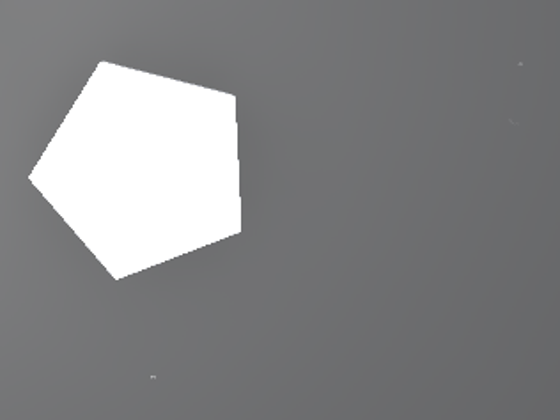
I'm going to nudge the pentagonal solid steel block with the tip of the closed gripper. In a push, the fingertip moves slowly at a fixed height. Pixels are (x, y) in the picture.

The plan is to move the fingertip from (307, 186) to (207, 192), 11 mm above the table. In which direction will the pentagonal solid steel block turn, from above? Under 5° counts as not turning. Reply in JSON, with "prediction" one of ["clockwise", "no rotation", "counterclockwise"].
{"prediction": "clockwise"}
